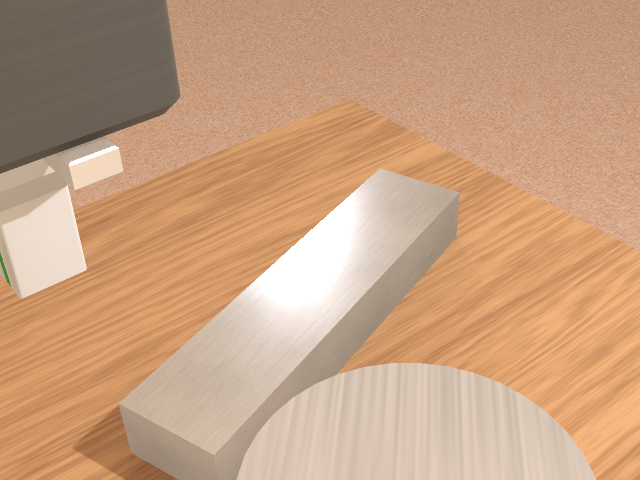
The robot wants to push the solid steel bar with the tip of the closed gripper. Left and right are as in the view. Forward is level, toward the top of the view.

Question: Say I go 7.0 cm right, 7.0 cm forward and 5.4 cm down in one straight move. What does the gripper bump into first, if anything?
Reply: Nothing
